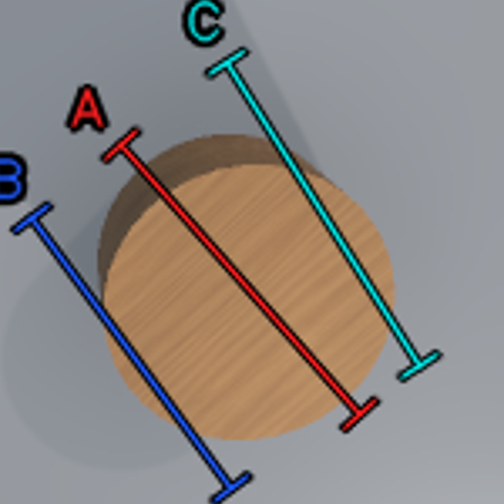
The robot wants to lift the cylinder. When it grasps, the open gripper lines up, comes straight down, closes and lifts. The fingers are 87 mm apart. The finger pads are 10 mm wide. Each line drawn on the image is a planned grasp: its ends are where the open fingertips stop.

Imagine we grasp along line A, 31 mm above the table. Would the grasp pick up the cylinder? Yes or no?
Yes
